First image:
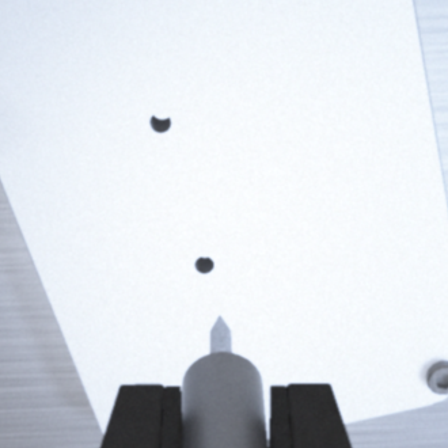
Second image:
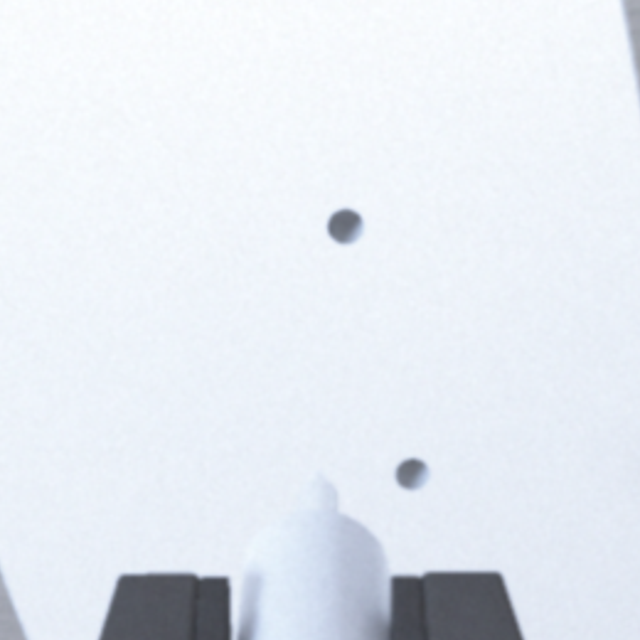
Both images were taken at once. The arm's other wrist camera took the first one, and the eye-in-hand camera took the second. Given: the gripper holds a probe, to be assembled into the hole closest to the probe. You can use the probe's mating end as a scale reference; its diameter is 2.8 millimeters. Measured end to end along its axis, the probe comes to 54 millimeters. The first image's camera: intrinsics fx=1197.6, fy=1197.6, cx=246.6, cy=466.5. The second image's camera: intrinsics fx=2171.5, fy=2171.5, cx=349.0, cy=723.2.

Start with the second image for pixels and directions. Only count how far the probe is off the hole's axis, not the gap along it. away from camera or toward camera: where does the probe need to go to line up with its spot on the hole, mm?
toward camera, 7.6 mm
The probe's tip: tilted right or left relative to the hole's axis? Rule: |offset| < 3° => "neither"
neither
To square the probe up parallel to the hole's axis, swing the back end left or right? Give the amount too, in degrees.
Right, 1°
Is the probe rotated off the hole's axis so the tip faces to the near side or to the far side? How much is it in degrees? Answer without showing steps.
Far side, 1°
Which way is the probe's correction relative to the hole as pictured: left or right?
Right
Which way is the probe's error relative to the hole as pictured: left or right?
Left
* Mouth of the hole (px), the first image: (204, 265)
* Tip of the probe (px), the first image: (219, 316)
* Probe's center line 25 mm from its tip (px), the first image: (224, 429)
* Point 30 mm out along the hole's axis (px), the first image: (202, 368)
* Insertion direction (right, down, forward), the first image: [-0.02, -0.60, 0.80]
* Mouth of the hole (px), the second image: (345, 226)
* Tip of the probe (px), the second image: (318, 471)
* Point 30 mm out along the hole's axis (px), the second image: (353, 375)
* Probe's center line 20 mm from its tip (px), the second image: (315, 602)
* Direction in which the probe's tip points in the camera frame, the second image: [0.00, -0.52, 0.85]
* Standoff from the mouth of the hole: 0.0296 m
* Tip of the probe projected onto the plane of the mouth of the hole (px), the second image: (316, 315)
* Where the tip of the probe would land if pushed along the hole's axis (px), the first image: (219, 218)
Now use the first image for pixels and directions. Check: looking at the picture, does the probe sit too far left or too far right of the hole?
Too far right
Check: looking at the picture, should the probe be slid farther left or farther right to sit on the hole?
Farther left
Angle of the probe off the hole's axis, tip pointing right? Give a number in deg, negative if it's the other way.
-1
